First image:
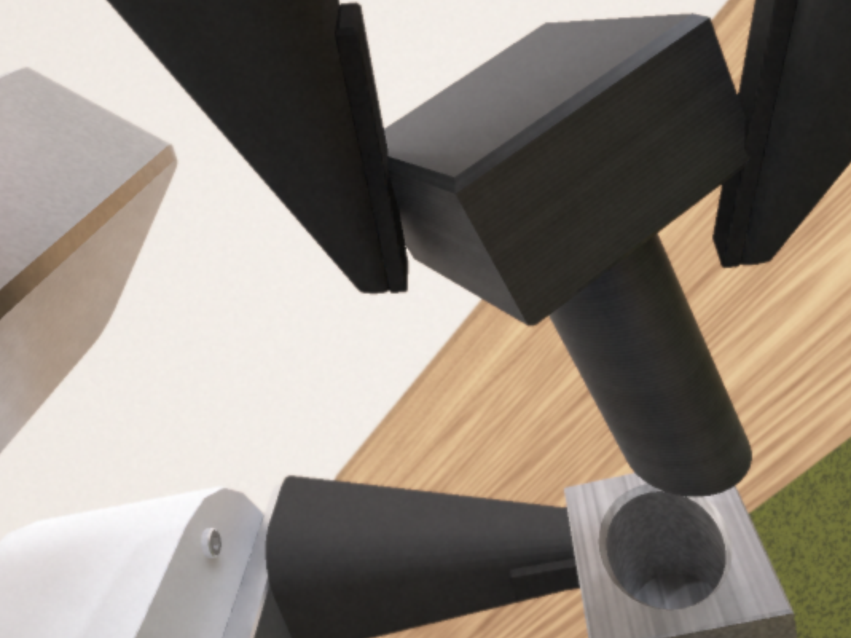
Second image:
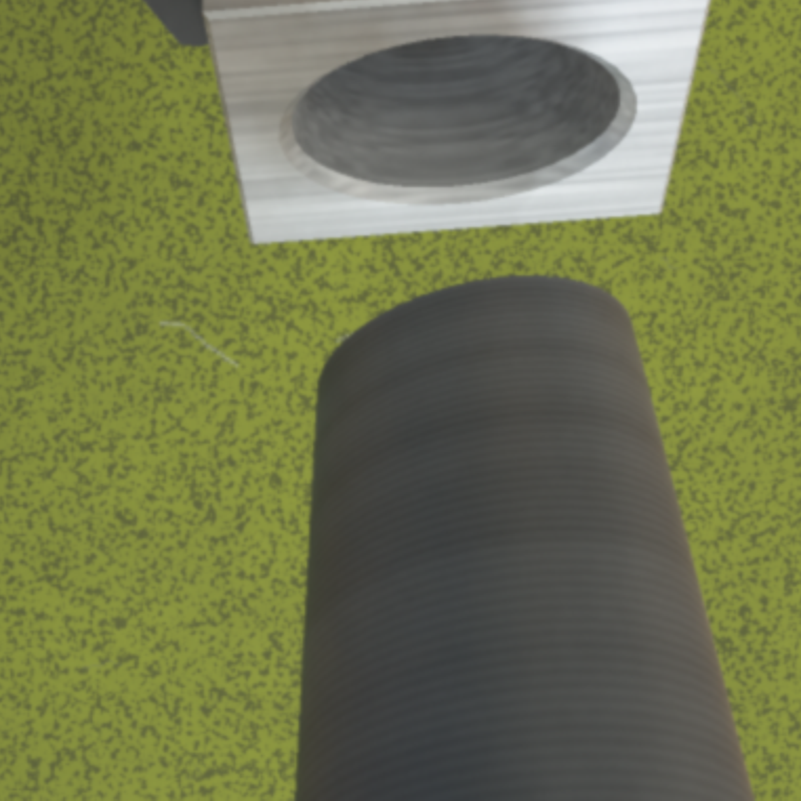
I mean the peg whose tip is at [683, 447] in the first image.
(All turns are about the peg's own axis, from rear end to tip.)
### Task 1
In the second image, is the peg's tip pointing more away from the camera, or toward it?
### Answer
Away
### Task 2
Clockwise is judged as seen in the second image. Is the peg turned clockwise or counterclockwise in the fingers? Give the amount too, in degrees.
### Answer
Counterclockwise, 27°
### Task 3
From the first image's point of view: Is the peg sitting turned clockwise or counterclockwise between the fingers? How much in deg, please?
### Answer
Counterclockwise, 27°
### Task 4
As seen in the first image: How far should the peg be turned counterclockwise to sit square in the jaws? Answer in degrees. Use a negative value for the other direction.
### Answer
-27
